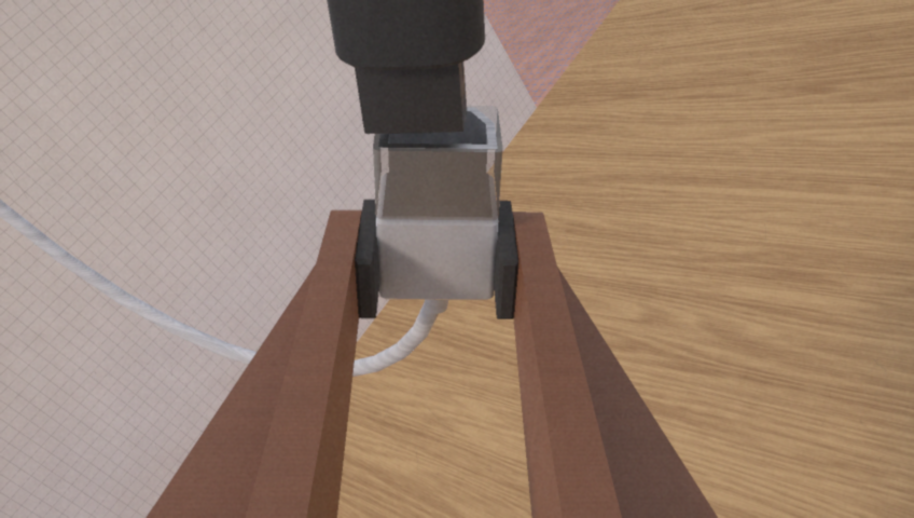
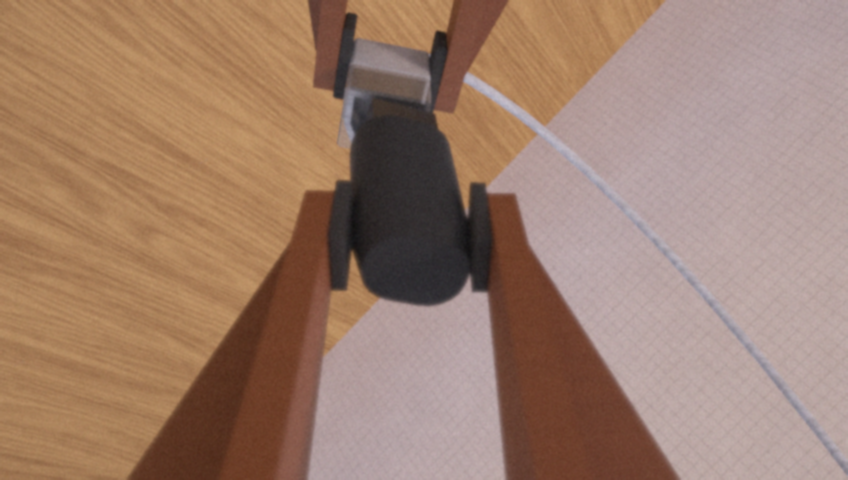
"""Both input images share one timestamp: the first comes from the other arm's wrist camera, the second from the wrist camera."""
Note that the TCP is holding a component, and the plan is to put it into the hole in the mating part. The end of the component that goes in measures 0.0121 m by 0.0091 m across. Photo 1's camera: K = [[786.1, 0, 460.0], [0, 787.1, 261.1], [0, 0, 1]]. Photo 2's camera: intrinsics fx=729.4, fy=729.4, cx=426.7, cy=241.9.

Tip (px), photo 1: [418, 117]
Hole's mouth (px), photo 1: [438, 127]
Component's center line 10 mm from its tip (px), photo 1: [410, 40]
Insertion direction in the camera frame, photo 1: [-0.02, 0.80, 0.60]
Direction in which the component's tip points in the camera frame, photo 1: [0.07, 0.80, 0.59]
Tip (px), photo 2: [396, 126]
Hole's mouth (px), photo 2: [383, 124]
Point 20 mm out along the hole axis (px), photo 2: [378, 181]
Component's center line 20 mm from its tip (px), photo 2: [404, 186]
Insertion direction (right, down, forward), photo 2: [-0.01, -0.61, 0.80]
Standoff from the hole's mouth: 0.002 m
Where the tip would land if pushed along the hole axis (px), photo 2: [396, 121]
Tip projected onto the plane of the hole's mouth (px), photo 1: [418, 130]

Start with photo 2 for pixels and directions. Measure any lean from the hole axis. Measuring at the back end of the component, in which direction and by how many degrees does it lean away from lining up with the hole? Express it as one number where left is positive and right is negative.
-5°

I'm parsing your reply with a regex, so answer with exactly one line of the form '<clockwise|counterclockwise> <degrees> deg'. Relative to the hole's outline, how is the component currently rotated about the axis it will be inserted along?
clockwise 6 deg

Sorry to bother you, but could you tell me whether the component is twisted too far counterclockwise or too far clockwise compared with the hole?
Clockwise

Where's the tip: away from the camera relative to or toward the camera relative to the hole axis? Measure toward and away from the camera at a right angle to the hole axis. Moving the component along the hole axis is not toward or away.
Toward

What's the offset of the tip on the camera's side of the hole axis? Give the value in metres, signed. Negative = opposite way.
0.001
